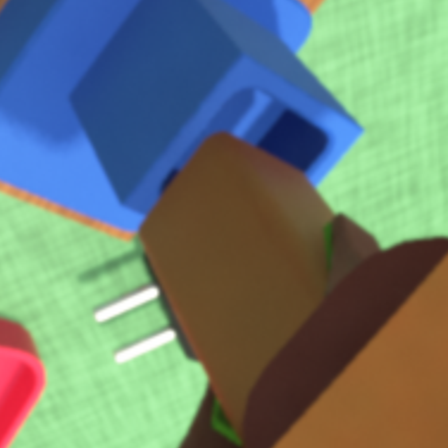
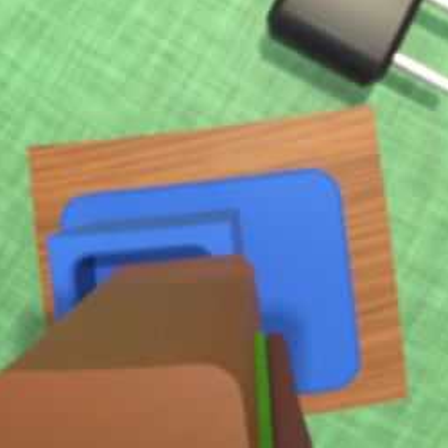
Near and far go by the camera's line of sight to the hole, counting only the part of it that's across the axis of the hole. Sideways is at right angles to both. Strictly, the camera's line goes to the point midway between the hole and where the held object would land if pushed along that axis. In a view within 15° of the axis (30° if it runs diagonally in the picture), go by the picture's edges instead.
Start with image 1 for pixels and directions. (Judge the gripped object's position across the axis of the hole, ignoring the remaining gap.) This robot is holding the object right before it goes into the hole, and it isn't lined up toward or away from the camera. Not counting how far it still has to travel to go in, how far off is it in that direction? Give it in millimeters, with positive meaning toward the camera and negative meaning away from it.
-1.8 mm
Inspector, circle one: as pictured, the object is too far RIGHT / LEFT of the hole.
Left
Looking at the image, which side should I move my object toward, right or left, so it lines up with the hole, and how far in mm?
Right, 7.3 mm
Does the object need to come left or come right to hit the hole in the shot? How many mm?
Right, 7.3 mm
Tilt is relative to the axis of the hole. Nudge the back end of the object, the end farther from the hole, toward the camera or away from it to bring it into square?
Away from it
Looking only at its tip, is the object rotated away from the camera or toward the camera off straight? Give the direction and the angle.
Away from the camera, 3°
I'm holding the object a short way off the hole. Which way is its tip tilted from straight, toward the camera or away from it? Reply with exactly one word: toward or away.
away
